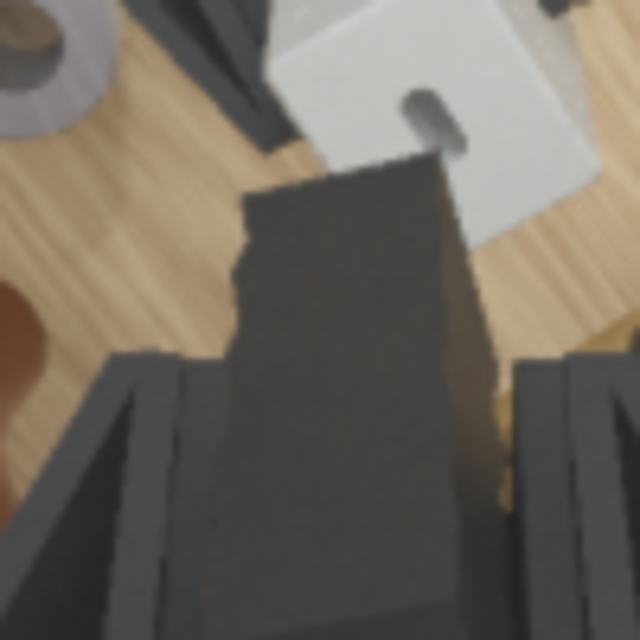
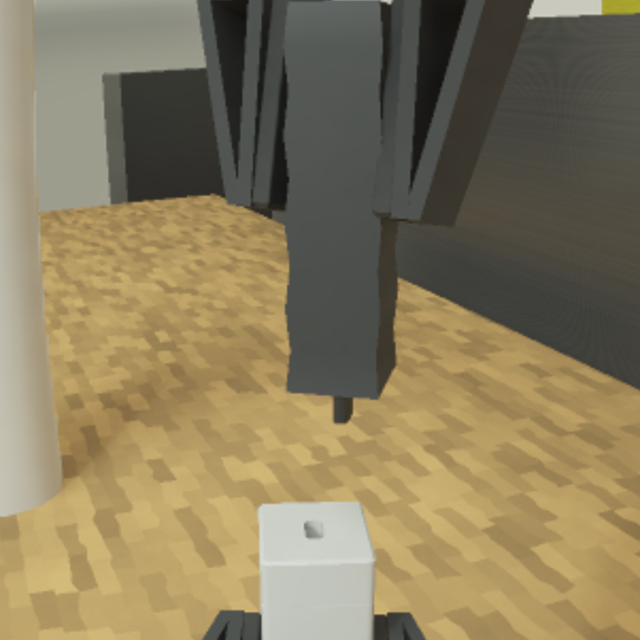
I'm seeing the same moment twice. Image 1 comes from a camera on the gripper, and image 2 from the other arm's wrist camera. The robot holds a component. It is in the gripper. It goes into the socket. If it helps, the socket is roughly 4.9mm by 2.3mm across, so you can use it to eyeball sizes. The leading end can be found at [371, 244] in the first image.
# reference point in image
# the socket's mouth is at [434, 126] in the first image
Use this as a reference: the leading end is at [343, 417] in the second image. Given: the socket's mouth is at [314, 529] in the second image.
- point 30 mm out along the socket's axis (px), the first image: [446, 374]
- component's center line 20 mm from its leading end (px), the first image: [371, 431]
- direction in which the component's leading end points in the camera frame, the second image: [0.00, 0.97, 0.26]
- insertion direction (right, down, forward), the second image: [0.00, 0.97, 0.26]
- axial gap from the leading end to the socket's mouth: 14.7 mm
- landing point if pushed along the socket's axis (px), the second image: [341, 534]
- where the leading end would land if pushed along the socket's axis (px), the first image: [372, 134]
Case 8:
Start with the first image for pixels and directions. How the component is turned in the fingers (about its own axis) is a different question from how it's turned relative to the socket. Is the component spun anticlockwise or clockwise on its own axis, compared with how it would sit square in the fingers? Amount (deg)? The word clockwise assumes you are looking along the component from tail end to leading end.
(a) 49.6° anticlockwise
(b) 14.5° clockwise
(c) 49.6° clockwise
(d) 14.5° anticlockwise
d
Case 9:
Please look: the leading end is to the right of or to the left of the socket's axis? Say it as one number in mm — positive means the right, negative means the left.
-3.4
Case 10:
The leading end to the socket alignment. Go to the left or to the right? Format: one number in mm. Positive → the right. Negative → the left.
3.4
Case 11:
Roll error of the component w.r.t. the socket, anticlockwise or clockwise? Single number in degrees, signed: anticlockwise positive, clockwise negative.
-17.4
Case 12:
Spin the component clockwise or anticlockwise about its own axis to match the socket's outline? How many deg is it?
17.4° anticlockwise
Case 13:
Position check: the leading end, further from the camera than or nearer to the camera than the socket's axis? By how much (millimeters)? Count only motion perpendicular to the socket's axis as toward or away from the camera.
0.4 mm further
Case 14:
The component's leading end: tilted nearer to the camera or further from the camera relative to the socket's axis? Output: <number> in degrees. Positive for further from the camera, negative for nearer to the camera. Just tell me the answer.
0.0
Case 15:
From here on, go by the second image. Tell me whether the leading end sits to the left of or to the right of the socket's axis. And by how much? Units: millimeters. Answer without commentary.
3.2 mm right
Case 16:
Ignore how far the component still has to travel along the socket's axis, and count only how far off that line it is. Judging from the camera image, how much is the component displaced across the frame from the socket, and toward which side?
3.2 mm toward the right
